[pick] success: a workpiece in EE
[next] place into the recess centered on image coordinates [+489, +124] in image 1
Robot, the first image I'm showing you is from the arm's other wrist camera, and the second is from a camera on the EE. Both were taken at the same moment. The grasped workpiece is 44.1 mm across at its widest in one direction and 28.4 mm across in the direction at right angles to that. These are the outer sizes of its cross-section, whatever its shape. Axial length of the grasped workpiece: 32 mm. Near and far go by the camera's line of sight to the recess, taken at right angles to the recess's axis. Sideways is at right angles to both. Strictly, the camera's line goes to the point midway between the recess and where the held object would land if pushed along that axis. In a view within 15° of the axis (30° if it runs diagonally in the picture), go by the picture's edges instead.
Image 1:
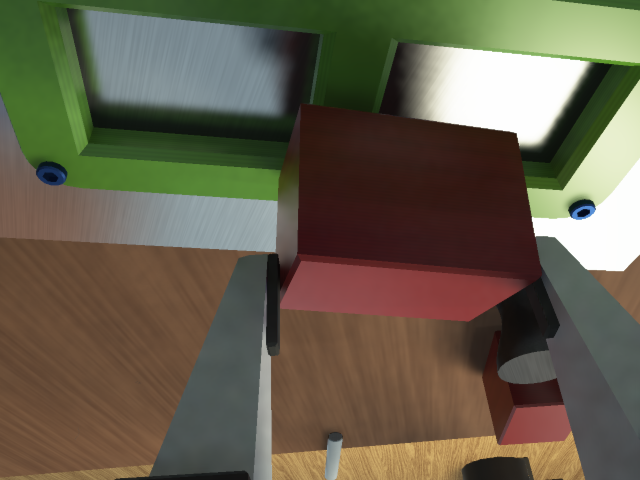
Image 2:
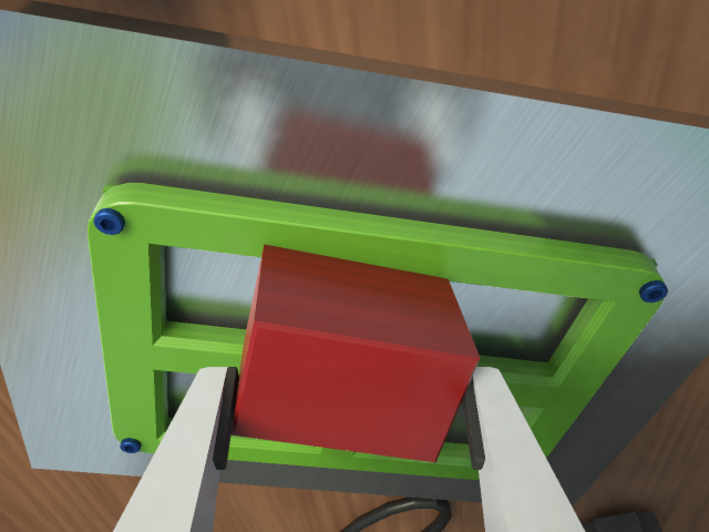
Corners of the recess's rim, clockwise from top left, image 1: x=399, y=48, x=635, y=71, x=558, y=184, x=365, y=170
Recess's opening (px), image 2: x=256, y=310

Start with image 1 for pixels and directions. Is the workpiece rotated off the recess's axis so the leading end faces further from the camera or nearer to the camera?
Nearer

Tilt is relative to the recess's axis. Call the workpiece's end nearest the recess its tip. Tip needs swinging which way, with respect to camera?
Away from the camera.

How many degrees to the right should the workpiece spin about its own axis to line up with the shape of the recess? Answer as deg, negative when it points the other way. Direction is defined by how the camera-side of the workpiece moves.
-4.0
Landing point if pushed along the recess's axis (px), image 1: x=387, y=143
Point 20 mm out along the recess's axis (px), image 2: x=248, y=375

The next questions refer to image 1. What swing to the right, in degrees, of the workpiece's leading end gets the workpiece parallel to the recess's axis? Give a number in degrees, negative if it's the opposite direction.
-6.6
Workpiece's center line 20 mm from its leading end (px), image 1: x=393, y=238
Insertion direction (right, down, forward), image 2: [-0.01, -0.67, 0.75]
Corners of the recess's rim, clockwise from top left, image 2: x=157, y=250, x=363, y=276, x=340, y=360, x=160, y=341

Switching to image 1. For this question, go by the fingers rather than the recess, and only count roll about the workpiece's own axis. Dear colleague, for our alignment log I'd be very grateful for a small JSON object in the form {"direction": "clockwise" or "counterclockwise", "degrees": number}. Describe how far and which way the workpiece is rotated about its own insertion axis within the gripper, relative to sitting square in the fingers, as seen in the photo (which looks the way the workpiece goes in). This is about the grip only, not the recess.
{"direction": "clockwise", "degrees": 13.9}

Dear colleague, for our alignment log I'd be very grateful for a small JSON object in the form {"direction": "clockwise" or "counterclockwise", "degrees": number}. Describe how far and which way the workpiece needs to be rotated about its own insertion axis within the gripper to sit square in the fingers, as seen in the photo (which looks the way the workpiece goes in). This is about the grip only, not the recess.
{"direction": "counterclockwise", "degrees": 13.9}
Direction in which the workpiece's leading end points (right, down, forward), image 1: [0.01, -0.90, 0.43]
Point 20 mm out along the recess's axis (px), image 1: x=513, y=193
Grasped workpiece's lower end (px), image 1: x=389, y=154
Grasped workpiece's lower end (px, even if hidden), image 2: x=343, y=310
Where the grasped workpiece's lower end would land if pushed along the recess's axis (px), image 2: x=343, y=299

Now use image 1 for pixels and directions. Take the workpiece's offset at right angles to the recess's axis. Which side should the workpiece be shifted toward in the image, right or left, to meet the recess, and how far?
Right, 22 mm

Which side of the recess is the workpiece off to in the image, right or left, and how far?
Left, 22 mm

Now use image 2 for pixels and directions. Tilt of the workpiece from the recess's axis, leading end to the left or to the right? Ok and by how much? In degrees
1.5° left

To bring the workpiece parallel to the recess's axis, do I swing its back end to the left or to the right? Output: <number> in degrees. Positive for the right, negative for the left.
-1.5
